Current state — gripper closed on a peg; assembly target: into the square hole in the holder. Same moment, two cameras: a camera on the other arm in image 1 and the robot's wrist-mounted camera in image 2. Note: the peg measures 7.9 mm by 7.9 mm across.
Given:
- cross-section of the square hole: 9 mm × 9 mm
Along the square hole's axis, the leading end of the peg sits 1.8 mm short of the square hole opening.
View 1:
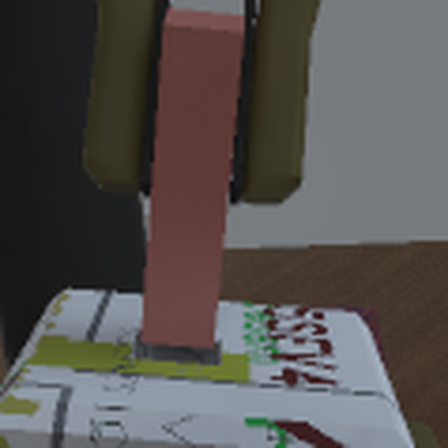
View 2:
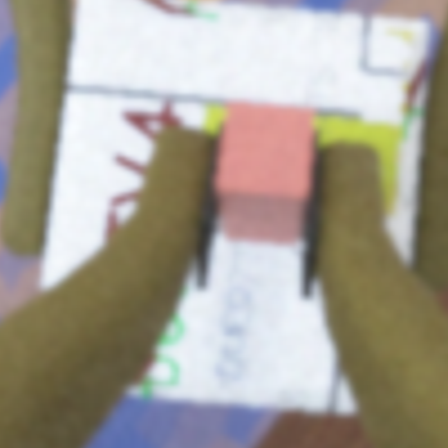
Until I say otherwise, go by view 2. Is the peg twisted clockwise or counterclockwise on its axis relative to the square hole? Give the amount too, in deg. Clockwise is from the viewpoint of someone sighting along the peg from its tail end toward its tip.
0 degrees
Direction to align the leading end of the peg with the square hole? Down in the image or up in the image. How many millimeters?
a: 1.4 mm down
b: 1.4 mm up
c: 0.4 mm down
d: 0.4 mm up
b
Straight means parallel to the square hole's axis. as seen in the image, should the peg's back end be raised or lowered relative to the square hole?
it should be lowered.
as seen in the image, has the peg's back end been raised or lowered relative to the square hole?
it's been raised.
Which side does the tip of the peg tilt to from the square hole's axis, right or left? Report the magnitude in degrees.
1 degree left
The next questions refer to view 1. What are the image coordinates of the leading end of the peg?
x=179, y=329
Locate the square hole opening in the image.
x=178, y=348
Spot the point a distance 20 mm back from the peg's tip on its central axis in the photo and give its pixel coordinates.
x=193, y=159
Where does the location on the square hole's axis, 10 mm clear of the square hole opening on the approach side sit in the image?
x=185, y=260
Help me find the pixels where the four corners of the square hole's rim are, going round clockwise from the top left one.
x=140, y=332, x=219, y=339, x=218, y=364, x=133, y=357
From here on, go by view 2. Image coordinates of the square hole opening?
x=264, y=194
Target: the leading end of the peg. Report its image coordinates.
x=264, y=207
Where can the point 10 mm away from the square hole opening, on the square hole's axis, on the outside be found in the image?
x=264, y=197
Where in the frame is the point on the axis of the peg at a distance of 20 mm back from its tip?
x=265, y=177
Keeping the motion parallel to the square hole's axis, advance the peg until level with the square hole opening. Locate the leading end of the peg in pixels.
x=264, y=207
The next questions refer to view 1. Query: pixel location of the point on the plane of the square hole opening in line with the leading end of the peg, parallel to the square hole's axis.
x=178, y=344
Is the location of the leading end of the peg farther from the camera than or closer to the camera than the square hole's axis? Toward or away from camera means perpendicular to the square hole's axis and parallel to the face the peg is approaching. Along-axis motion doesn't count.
Farther
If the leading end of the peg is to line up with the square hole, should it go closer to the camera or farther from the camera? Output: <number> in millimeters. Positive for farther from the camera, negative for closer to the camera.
-1.4
